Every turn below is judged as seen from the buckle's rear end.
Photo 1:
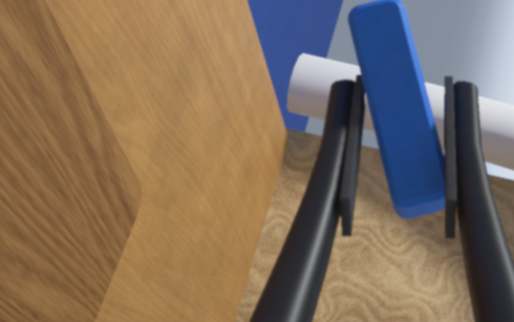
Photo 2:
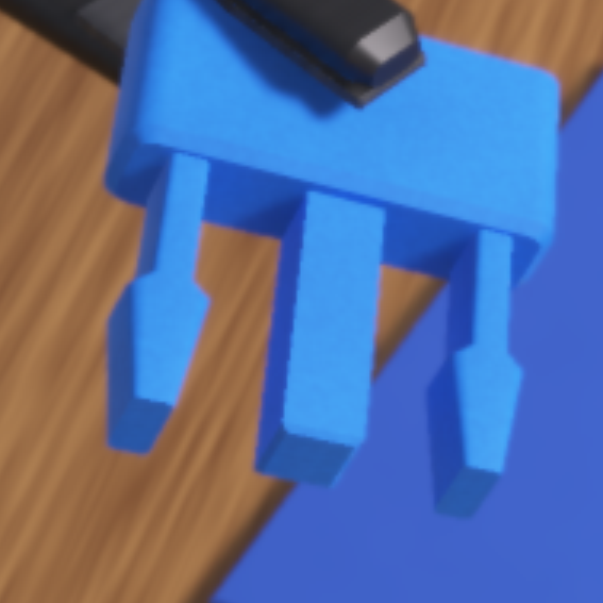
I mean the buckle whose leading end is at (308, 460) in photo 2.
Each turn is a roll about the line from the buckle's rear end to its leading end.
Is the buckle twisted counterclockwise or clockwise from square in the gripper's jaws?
counterclockwise

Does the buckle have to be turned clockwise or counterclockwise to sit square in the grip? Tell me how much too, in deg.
15° clockwise
